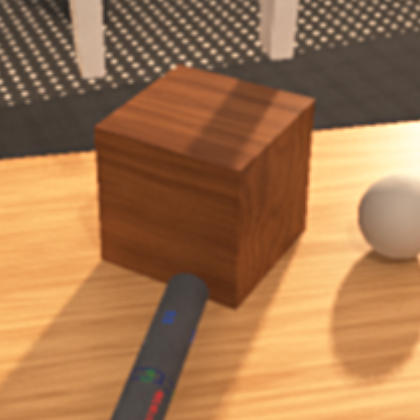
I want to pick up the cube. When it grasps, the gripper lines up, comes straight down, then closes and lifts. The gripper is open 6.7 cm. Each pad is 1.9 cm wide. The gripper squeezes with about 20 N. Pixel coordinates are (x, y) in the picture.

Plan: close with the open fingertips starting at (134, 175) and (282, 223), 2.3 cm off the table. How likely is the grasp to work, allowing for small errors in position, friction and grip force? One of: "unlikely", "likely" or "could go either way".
likely
